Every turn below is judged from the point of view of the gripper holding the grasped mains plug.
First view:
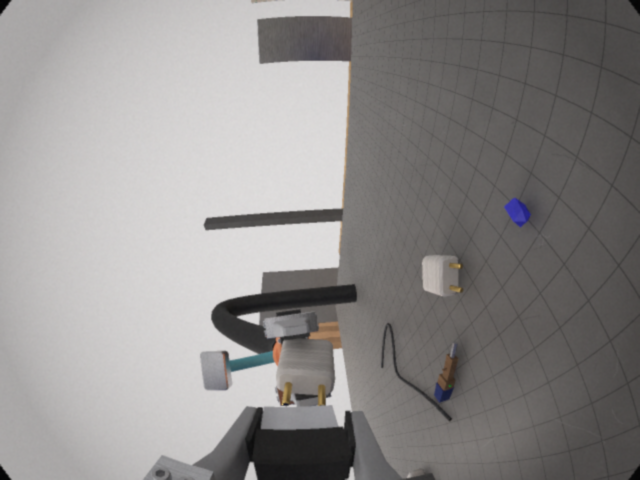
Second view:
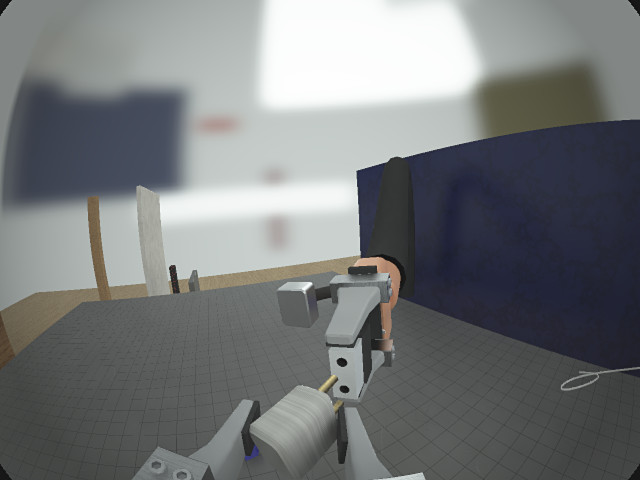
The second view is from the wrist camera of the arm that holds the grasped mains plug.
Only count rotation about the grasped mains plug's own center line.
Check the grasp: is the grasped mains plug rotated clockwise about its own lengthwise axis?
no
